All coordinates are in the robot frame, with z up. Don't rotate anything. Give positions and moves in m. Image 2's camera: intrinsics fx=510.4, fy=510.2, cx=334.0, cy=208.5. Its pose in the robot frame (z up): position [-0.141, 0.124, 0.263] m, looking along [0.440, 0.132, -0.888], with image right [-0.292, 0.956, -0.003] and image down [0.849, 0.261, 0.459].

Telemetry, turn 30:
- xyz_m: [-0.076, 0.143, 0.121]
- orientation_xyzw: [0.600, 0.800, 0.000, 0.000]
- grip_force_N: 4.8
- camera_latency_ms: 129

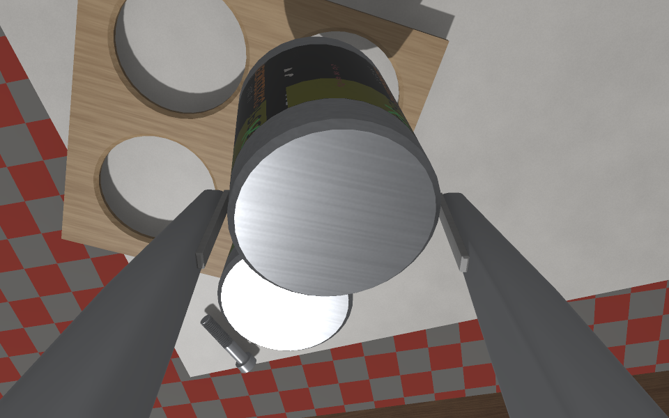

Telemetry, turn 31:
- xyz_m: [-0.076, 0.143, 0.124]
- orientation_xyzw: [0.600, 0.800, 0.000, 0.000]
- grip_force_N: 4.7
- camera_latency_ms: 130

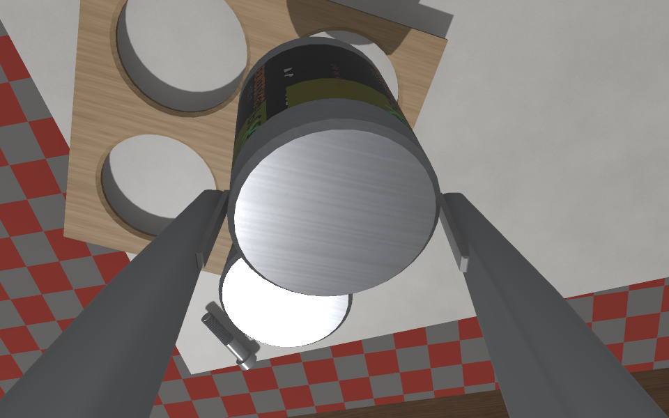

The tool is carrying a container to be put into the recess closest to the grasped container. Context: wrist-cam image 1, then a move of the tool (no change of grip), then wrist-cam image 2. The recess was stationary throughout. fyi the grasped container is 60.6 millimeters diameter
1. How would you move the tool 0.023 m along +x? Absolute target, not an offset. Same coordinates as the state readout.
[-0.053, 0.143, 0.124]
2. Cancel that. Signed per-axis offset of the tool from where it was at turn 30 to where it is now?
[0.000, 0.000, 0.003]
